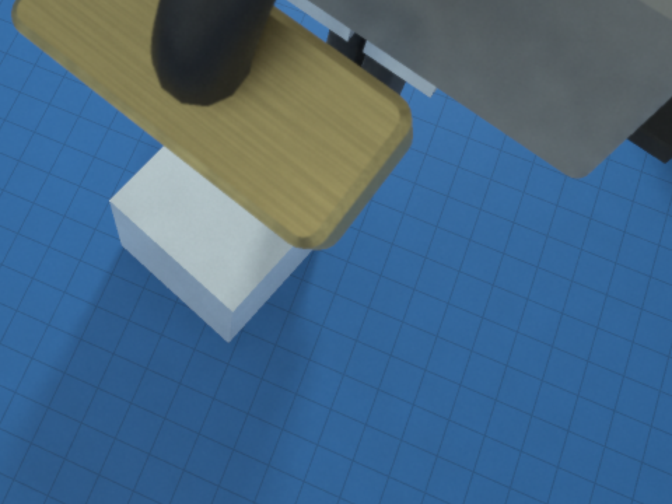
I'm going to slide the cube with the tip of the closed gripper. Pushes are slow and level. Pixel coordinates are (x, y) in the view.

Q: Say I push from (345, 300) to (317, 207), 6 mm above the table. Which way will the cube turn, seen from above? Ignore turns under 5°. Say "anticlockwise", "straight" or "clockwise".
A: anticlockwise

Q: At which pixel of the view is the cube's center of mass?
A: (224, 219)

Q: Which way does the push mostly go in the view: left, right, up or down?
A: up
